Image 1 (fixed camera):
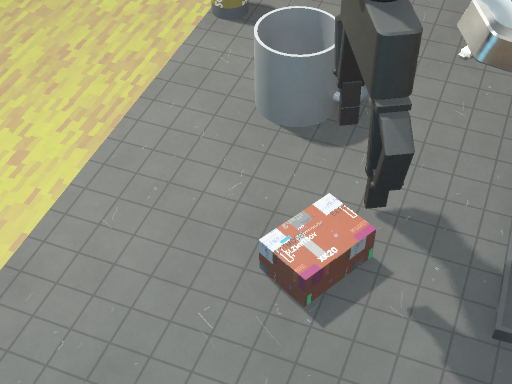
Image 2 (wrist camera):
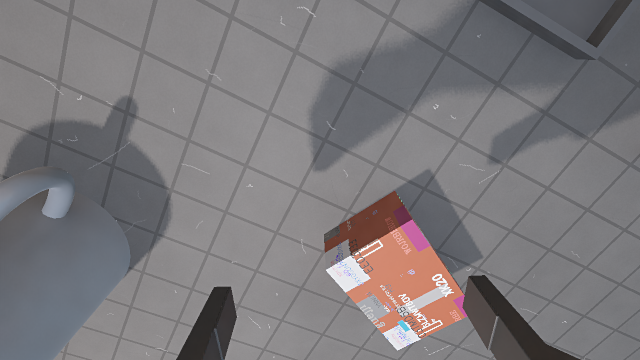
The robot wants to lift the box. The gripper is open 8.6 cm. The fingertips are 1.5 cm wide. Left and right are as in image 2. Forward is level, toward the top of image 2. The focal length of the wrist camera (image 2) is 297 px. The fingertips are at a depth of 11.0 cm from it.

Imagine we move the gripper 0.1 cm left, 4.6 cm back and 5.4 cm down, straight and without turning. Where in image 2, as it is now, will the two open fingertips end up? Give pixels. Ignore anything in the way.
[263, 291] and [407, 285]

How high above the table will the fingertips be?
2.0 cm

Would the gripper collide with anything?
Yes
